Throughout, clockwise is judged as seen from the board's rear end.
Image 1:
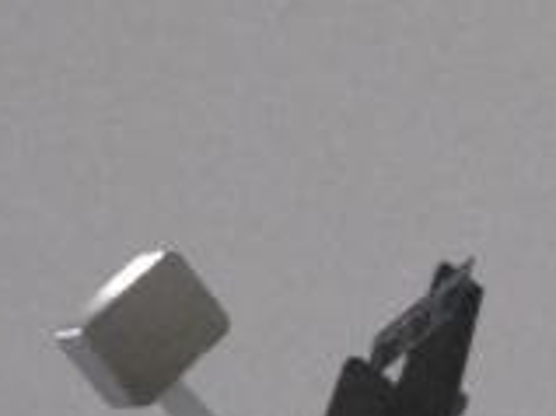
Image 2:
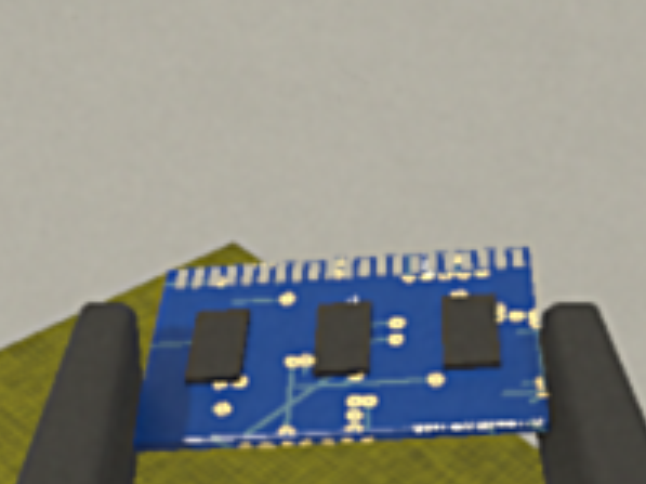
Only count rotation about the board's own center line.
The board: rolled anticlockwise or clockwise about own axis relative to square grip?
anticlockwise
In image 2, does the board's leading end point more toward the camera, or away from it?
away
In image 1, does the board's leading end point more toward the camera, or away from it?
toward
